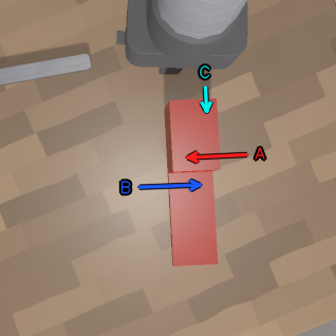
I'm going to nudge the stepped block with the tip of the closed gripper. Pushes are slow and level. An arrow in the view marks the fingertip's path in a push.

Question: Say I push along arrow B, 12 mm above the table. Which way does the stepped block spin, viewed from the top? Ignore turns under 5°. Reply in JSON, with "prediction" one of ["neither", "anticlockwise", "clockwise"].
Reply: {"prediction": "anticlockwise"}
